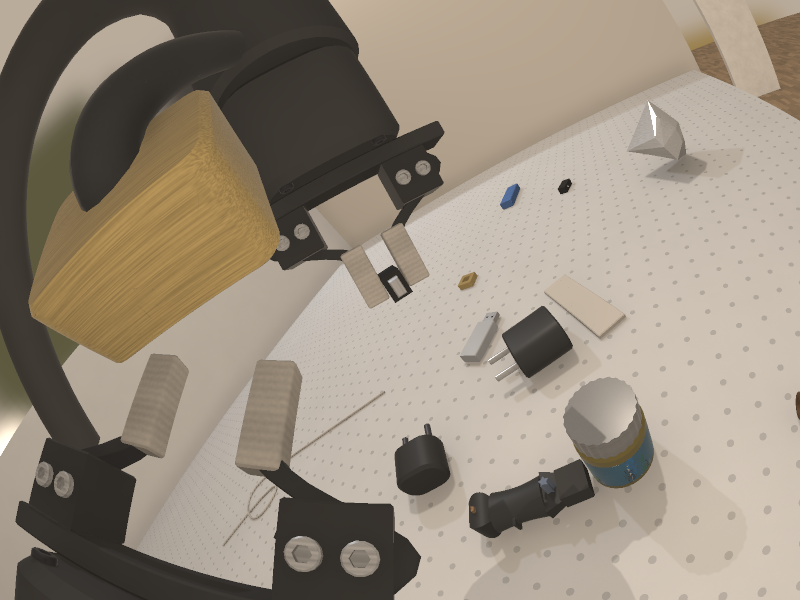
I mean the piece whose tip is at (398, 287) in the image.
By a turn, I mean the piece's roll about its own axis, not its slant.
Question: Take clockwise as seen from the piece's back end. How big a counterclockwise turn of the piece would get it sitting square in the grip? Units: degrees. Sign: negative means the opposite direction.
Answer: 5
